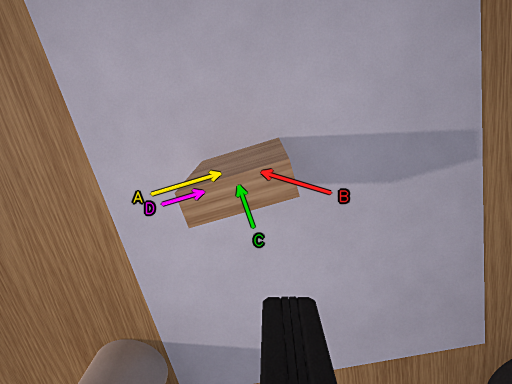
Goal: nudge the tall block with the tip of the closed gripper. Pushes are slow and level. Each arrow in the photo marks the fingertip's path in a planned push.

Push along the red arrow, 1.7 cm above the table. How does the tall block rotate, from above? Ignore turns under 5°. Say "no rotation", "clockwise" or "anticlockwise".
anticlockwise
